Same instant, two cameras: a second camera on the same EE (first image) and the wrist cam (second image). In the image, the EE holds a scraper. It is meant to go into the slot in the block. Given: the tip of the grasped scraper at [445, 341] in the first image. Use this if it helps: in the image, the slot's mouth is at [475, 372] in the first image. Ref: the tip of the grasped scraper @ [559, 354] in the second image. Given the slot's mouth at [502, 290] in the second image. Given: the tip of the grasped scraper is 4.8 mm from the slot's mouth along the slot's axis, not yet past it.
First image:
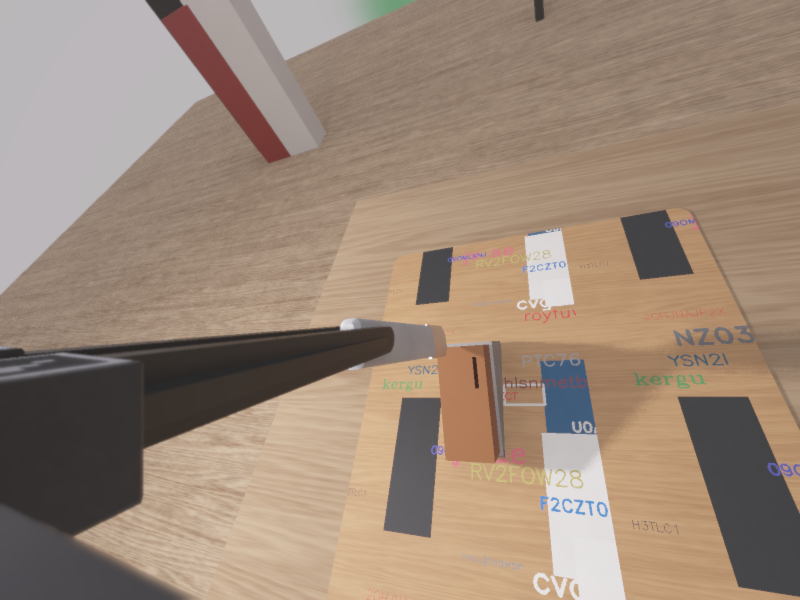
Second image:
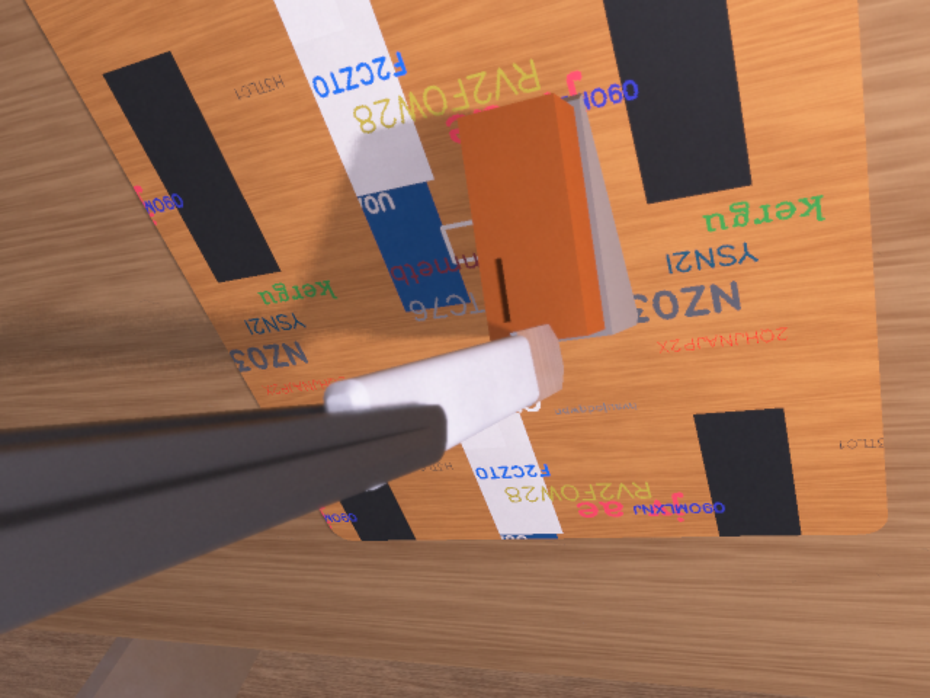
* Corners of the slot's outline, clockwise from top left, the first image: [472, 356], [476, 356], [479, 388], [475, 388]
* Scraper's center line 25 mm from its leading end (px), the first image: [434, 341]
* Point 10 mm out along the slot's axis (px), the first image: [472, 374]
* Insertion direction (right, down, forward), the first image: [0.39, 0.10, 0.91]
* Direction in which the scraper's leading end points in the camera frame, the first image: [0.39, 0.10, 0.91]
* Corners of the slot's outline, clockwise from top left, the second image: [493, 259], [501, 257], [510, 321], [503, 322]
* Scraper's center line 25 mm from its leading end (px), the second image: [535, 363]
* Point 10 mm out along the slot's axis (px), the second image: [491, 291]
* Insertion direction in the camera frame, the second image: [0.39, -0.10, 0.91]
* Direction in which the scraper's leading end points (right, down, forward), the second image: [0.39, -0.10, 0.91]
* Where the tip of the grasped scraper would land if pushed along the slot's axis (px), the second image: [563, 352]
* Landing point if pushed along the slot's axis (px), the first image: [447, 341]
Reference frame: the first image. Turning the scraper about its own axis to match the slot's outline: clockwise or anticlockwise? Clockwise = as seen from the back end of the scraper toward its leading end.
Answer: Clockwise
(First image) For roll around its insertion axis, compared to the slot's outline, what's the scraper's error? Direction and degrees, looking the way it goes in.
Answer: Counterclockwise 4°
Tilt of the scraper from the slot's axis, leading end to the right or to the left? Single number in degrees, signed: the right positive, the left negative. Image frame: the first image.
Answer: 0
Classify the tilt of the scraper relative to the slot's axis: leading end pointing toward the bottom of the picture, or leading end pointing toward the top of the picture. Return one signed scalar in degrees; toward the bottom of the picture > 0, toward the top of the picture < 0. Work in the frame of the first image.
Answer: 0
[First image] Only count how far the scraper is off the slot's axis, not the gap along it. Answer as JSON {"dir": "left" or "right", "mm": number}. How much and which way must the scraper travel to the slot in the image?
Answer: {"dir": "right", "mm": 19.2}
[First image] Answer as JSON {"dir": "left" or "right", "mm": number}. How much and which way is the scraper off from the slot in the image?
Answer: {"dir": "left", "mm": 19.2}
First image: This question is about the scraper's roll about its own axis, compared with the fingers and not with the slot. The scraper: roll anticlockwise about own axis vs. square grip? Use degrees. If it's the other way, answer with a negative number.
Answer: 10
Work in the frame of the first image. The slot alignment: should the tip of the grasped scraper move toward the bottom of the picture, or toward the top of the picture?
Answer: Down
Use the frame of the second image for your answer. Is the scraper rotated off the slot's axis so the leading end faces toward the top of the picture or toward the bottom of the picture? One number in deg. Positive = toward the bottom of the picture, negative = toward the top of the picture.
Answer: 0
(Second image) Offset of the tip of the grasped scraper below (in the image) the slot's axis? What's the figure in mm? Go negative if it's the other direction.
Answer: 24.0
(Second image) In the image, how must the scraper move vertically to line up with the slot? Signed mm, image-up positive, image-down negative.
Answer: +24.0 mm
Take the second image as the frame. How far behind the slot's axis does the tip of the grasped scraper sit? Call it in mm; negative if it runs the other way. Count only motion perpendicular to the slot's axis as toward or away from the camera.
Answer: -15.5
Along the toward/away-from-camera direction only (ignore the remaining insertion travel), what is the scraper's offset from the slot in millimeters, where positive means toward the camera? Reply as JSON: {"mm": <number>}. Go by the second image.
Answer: {"mm": 15.5}
